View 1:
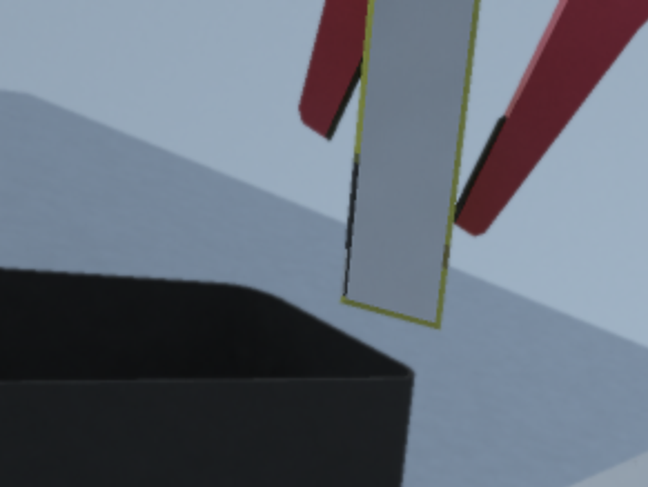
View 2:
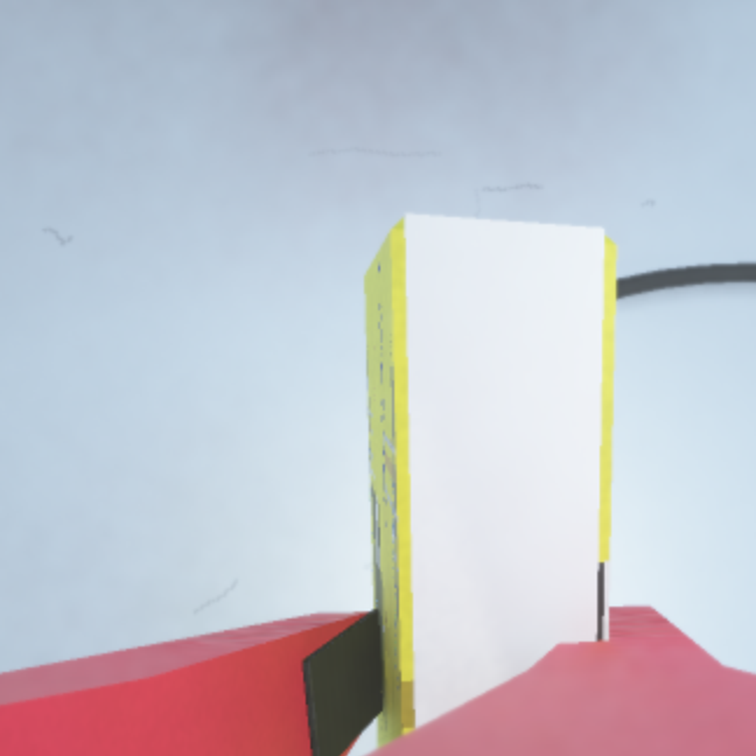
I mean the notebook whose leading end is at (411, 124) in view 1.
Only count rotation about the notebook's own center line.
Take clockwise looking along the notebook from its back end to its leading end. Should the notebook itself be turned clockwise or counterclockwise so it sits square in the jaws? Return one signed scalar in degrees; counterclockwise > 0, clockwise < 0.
18
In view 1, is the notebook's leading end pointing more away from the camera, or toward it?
Toward
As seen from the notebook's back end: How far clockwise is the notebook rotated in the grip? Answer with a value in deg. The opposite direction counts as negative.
18
